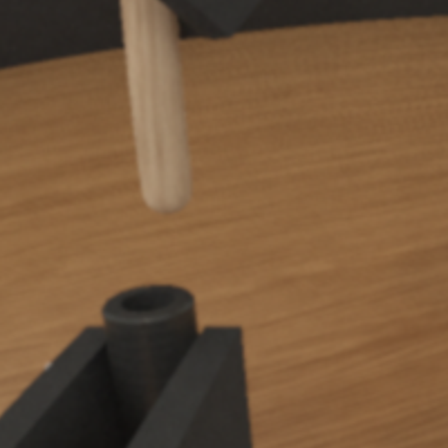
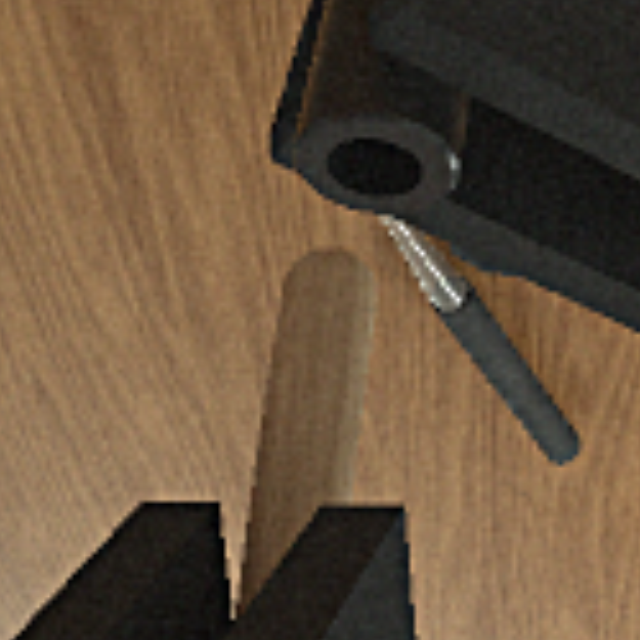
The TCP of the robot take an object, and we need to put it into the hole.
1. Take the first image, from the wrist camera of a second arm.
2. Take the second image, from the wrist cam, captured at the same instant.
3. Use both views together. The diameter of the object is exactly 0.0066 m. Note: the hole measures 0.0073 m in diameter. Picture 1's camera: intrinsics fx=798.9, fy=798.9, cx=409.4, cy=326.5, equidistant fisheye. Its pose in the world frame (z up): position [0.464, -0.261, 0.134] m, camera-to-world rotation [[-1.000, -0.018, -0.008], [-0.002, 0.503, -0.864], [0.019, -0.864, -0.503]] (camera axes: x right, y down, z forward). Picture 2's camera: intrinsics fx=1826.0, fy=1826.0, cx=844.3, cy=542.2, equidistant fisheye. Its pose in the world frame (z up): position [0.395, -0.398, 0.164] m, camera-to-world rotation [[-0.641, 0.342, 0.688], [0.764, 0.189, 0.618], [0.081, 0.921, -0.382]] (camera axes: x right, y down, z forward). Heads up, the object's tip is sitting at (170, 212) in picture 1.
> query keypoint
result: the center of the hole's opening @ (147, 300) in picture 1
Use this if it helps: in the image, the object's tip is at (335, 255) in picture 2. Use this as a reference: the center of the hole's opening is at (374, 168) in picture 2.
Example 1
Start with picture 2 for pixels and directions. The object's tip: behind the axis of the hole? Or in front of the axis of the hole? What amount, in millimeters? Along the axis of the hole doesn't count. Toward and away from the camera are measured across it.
In front, 4 mm
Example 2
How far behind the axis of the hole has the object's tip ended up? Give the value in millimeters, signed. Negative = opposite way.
-4
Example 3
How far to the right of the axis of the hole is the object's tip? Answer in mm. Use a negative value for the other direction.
-2
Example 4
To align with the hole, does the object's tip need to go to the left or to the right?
Right
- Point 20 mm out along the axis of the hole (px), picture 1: (130, 150)
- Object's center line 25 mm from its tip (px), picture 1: (149, 17)
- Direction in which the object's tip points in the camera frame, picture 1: [0.02, 0.90, 0.44]
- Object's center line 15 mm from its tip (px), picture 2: (307, 451)
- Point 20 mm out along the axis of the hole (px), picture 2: (334, 402)
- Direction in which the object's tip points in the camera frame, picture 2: [0.00, -0.92, 0.39]
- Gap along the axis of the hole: 11 mm
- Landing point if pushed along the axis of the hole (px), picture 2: (359, 129)
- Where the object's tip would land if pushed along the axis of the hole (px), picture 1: (179, 291)
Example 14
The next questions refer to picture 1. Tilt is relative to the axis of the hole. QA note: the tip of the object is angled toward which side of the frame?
Right
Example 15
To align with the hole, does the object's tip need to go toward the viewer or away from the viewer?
Toward
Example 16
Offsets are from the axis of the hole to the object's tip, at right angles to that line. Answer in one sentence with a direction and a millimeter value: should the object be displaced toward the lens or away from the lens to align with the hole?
It should be displaced 2 mm toward the lens.
